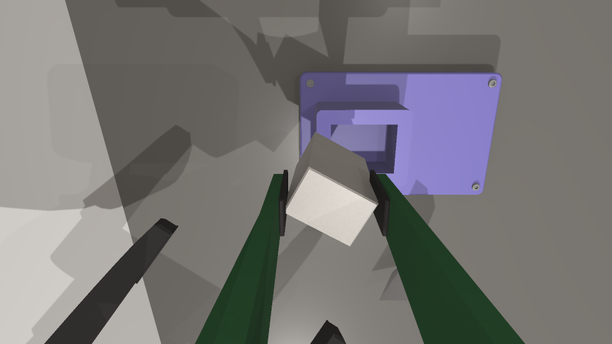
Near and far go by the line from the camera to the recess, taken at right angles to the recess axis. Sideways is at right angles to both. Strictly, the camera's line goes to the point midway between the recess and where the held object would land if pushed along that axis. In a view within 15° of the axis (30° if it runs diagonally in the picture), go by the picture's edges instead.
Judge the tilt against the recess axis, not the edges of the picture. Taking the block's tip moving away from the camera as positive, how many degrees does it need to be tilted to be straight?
-2°
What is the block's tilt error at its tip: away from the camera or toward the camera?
The tip is off by 2° away from the camera.
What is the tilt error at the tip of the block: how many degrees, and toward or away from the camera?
2° away from the camera
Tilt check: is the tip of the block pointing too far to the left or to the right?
right
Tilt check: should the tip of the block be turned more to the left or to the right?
left
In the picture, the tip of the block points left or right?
right
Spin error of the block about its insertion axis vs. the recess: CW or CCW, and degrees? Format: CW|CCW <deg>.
CW 28
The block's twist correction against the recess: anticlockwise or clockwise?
The twist correction is anticlockwise.
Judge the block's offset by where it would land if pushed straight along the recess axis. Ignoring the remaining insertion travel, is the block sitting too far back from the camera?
No.
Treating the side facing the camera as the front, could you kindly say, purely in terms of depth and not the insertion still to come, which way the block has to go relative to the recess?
Toward the back
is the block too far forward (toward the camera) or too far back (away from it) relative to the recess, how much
too far forward, 7.5 mm
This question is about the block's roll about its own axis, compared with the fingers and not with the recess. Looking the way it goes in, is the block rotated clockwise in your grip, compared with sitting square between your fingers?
Yes
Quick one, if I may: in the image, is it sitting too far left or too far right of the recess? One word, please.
left
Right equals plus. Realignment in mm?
15.9 mm
